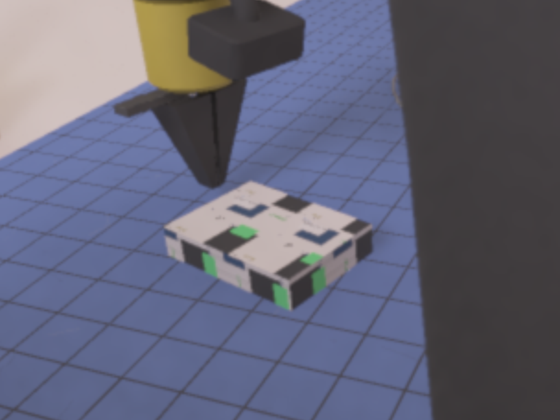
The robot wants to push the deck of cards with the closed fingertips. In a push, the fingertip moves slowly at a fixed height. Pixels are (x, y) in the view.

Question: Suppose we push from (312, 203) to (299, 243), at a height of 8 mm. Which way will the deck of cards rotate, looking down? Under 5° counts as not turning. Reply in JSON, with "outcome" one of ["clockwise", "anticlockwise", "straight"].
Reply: {"outcome": "clockwise"}
